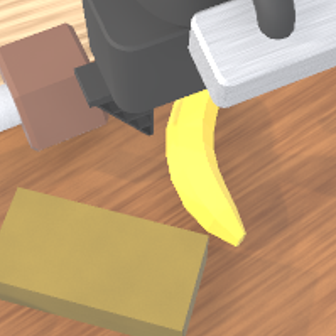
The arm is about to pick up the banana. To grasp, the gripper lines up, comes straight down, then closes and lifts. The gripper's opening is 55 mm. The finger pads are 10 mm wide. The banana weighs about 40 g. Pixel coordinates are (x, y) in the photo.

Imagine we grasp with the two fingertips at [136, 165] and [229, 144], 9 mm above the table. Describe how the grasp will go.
It's held firmly, and lifts cleanly.
